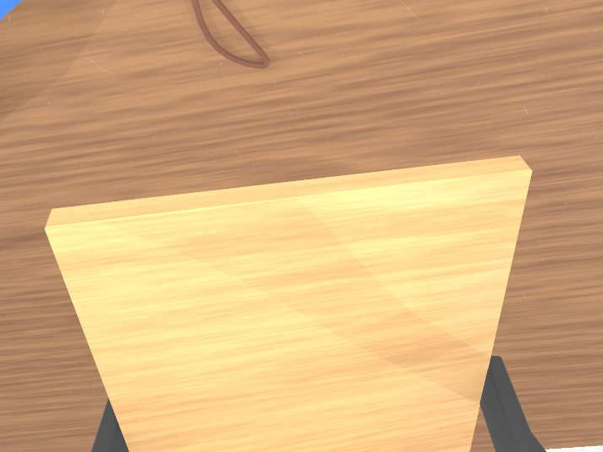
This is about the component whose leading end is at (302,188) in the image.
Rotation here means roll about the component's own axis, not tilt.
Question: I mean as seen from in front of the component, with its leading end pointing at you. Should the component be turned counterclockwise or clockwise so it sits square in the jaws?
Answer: clockwise

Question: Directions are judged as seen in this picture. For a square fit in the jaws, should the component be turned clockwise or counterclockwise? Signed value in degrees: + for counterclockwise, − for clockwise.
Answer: -6
